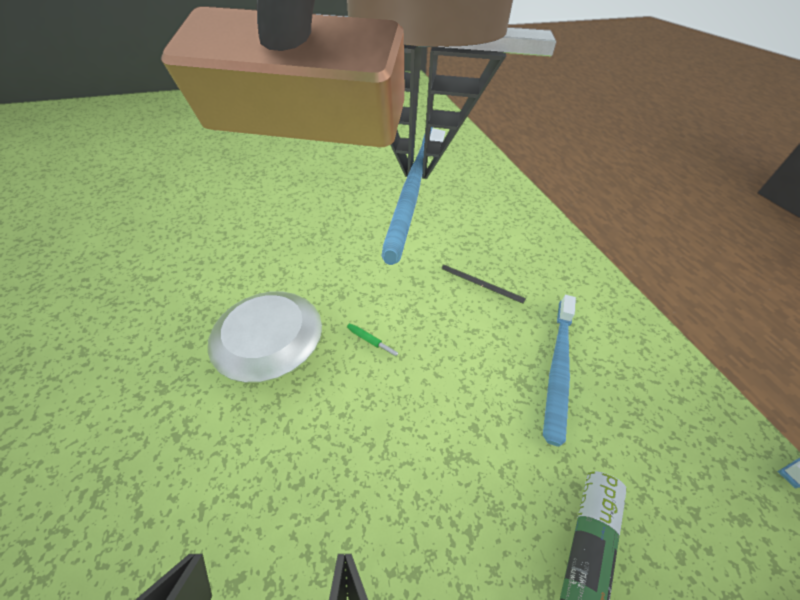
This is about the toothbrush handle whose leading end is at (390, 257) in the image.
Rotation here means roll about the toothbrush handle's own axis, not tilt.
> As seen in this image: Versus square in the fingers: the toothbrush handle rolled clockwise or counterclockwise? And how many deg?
Clockwise, 7°
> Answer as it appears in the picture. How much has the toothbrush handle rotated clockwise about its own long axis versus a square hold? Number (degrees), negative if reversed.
+7
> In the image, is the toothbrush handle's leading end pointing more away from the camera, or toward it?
Toward
